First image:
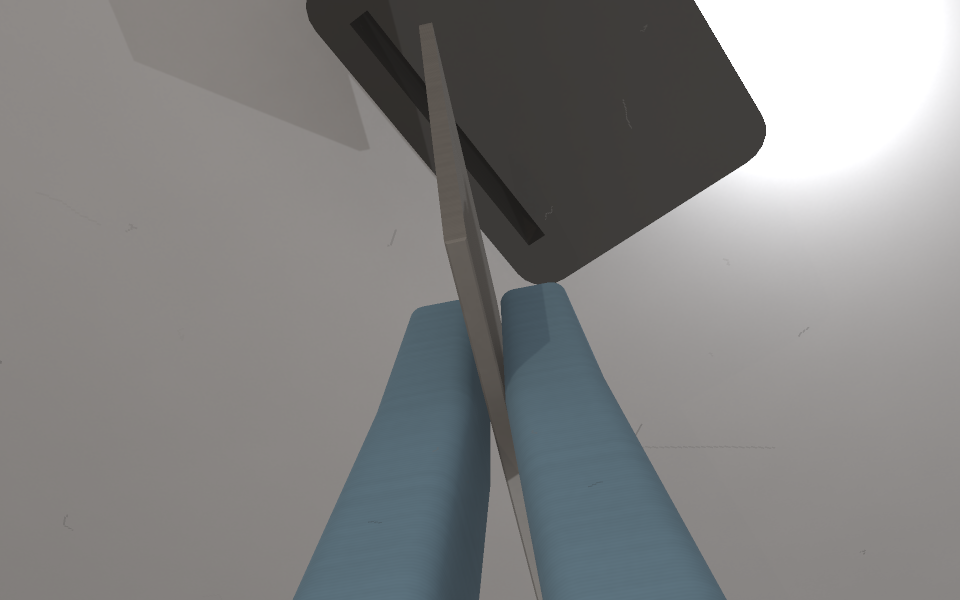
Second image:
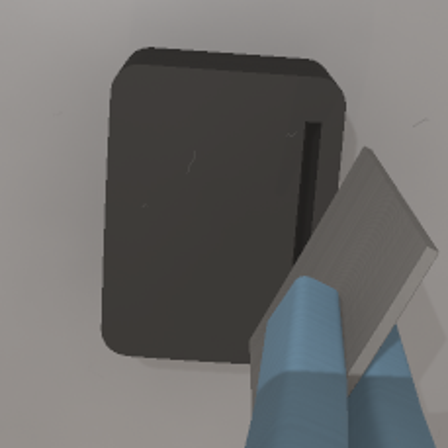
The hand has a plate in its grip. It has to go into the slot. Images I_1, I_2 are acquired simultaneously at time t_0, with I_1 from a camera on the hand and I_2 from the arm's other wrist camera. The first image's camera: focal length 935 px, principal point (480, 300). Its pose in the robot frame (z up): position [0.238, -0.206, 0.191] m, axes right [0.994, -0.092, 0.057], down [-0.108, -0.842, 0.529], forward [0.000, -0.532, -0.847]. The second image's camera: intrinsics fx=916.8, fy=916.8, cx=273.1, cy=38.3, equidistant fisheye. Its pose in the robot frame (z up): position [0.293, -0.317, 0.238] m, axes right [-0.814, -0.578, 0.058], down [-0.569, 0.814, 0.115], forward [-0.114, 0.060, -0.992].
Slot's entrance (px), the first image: (454, 136)
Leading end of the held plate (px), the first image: (461, 174)
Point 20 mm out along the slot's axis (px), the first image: (458, 183)
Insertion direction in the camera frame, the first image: [-0.06, -0.53, 0.85]
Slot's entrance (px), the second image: (303, 232)
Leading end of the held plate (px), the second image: (309, 247)
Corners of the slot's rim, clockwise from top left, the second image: (305, 121), (321, 122), (301, 334), (285, 333)
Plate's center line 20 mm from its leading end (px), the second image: (316, 279)
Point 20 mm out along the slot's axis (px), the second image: (311, 261)
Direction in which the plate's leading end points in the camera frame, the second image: [-0.04, -0.09, 0.99]
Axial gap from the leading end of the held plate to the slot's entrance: 1.44 cm
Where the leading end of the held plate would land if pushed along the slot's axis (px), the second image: (303, 227)
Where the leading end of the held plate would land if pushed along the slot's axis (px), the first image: (457, 141)
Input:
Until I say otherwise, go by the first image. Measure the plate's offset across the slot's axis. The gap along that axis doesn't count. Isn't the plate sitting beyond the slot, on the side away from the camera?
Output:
Yes
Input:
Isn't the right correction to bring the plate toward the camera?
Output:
Yes
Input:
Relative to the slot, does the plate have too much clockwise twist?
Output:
Yes.
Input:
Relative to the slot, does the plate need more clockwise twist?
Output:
No.
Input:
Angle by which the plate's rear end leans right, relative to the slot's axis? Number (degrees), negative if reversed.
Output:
2
